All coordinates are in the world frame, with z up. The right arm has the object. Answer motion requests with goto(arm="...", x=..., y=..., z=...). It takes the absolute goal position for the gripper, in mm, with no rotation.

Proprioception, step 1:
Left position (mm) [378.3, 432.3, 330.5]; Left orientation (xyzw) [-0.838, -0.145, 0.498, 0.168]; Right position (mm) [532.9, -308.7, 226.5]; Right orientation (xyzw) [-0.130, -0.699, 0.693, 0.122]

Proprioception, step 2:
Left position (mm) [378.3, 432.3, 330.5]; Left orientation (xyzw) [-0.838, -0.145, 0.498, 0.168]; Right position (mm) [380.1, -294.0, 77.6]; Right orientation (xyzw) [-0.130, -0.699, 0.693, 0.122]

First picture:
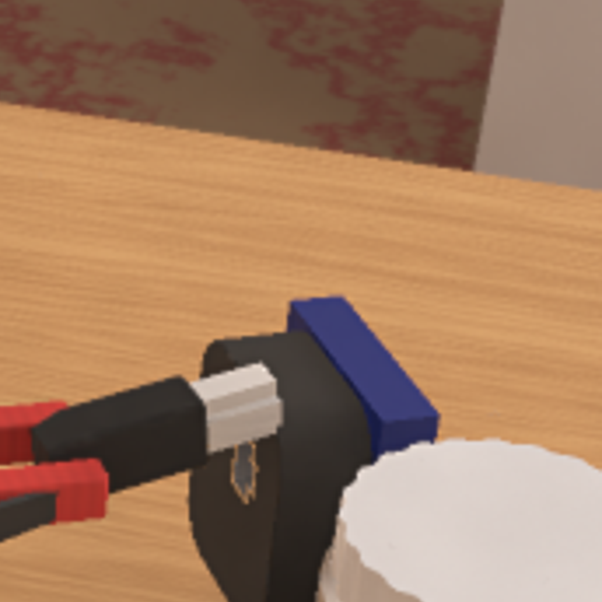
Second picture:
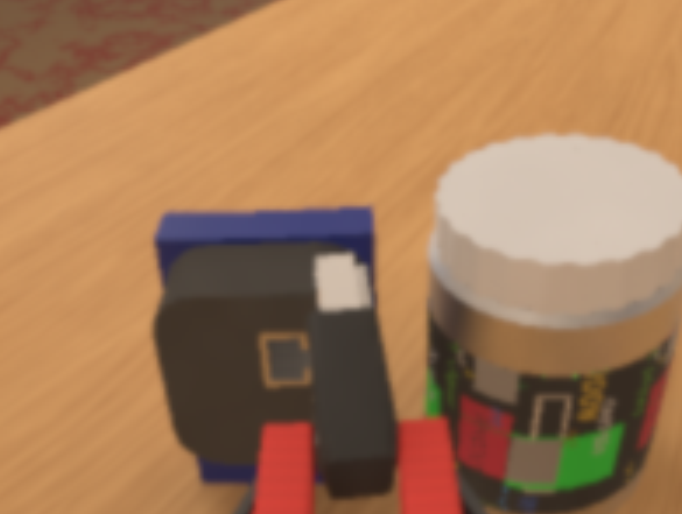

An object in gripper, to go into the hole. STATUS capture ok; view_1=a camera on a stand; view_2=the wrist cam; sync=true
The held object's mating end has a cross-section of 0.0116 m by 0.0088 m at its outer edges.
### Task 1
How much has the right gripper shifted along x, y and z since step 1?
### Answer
[-152.8, 14.7, -148.9]
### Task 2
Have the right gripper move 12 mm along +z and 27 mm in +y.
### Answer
goto(arm="right", x=380.1, y=-267.0, z=89.6)
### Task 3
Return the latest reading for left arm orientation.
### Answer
[-0.838, -0.145, 0.498, 0.168]
